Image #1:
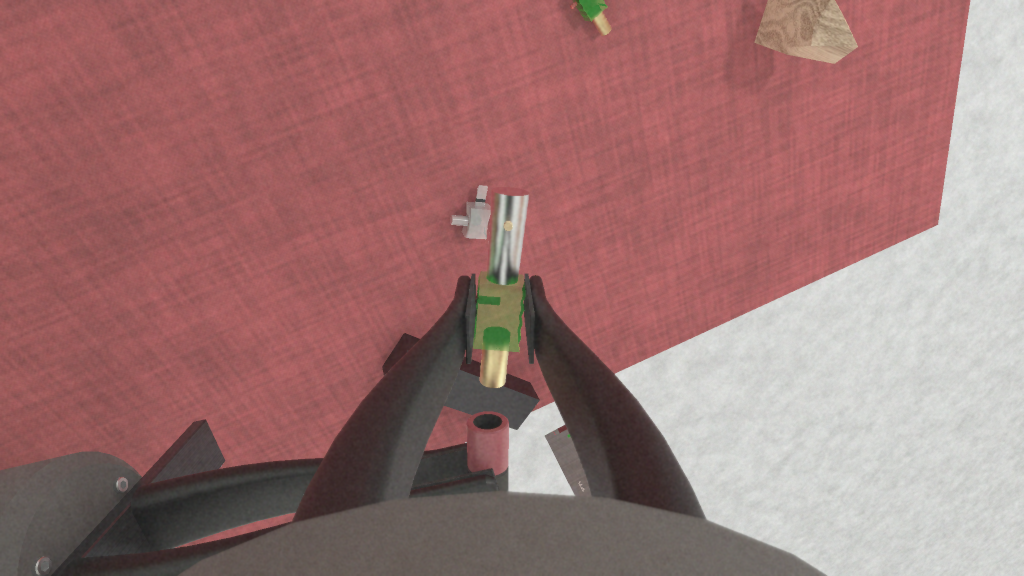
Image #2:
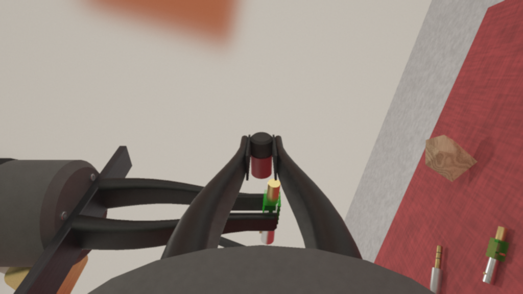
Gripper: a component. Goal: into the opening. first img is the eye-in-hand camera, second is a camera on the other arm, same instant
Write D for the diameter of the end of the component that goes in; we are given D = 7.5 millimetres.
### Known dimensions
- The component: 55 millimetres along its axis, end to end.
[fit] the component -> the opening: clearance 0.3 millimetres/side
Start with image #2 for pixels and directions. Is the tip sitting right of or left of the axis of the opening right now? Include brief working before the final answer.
Tip at (274, 182), opening at (261, 172)
Gap along the axis ≈ 8.5 mm
Pushed straight in, it lands at (274, 171)
Its miss has a component of 13.1 px right
Scale that way ≈ 1.77 px/mm
Offset = 13.1 / 1.77 = 7.4 mm
So: right
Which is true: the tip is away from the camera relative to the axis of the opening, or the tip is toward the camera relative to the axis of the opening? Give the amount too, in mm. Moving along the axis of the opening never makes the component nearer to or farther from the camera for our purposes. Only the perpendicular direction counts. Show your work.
Image #2: tip at (274, 182), opening at (261, 172)
Image #1: tip at (492, 381), opening at (487, 421)
Let g be the gap along the axis, d the offset away from image #2's camera, and s the offset to the right in image #2
s ≈ 7.4 mm
In image #2 it looks 5.9 mm out along the axis: 0.78 g - 0.62 d + 0.02 s = 5.9
In image #1 it looks 1.5 mm across the axis (right is positive): 1.0 d = 1.5
Solving: g = 8.6 mm, d = 1.5 mm
So: away, 1.5 mm
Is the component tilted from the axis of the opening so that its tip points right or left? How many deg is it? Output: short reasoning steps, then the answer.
Tip at (274, 182)
50 mm back along its center line: (267, 234)
If it were straight, that would be at (272, 239)
The difference has a component of 4.6 px left
At about 1.47 px/mm, that's 4.6 / 1.47 = 3.1 mm
Its tail end leans asin(3.1 / 50) = 4° that way, so its tip points right
So: right, 4°
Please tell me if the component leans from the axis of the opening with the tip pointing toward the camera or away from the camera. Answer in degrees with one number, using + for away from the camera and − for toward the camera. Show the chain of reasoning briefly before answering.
Tip at (274, 182)
50 mm back along its center line: (267, 234)
If it were straight, that would be at (272, 239)
The difference has a component of 5.1 px away from the camera
At about 1.18 px/mm, that's 5.1 / 1.18 = 4.3 mm
Its tail end leans asin(4.3 / 50) = 5° that way, so its tip points toward the camera
So: -5
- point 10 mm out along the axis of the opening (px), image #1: (487, 389)
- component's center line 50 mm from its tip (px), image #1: (508, 211)
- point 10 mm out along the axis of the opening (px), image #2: (261, 186)
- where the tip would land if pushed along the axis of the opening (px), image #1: (492, 407)
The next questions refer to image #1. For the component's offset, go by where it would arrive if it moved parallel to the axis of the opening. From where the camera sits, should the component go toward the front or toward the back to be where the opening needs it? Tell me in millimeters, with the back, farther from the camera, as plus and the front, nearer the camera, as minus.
-7.4 mm
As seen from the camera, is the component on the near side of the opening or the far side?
far
